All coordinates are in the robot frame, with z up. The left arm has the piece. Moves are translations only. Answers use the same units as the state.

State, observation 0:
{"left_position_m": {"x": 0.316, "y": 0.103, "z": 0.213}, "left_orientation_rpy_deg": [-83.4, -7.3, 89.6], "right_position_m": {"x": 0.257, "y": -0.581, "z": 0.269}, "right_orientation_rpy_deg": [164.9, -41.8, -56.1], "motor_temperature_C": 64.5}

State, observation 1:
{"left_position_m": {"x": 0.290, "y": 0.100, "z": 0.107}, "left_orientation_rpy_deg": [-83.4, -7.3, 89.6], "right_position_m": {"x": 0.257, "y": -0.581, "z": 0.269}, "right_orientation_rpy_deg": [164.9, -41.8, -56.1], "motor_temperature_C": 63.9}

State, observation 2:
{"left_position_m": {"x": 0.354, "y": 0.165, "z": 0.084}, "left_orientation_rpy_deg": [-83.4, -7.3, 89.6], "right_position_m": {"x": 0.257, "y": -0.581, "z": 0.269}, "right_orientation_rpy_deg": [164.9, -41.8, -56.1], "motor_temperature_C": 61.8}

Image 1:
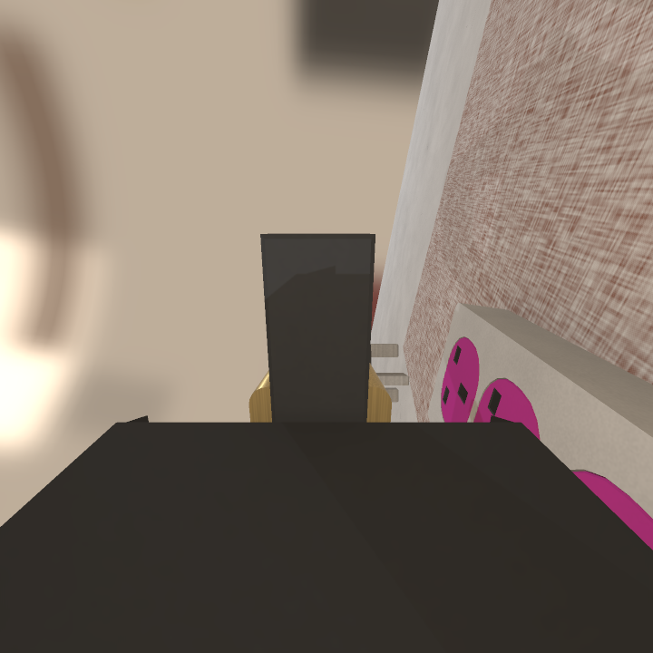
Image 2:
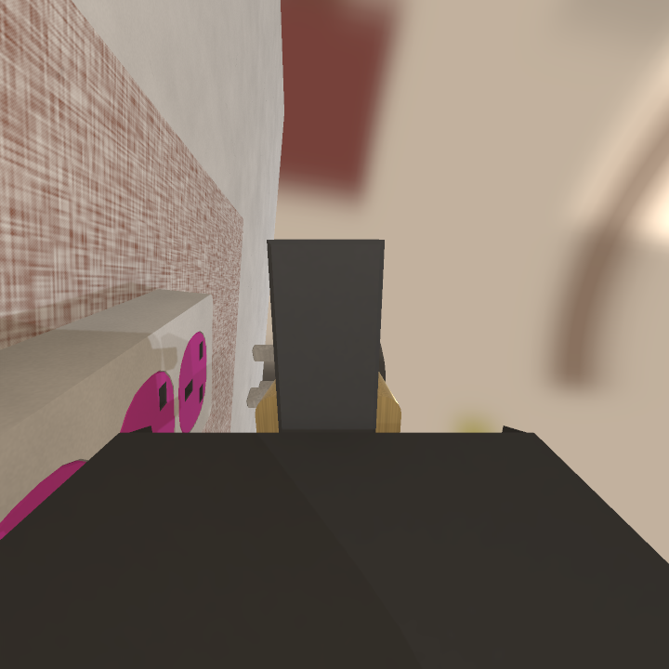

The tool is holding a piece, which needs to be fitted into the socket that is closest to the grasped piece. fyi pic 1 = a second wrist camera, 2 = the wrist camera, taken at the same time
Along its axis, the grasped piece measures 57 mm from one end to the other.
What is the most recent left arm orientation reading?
[-83.4, -7.3, 89.6]
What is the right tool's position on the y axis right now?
-0.581
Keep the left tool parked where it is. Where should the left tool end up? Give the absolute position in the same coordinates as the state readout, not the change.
{"x": 0.354, "y": 0.165, "z": 0.084}
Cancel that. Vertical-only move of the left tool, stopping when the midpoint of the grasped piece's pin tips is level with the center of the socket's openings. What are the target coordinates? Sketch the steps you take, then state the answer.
Now at {"x": 0.354, "y": 0.165, "z": 0.084}
Move by {"x": 0.000, "y": 0.000, "z": -0.025}
x: 0.354 + 0.000 = 0.354
y: 0.165 + 0.000 = 0.165
z: 0.084 - 0.025 = 0.059
=> {"x": 0.354, "y": 0.165, "z": 0.059}
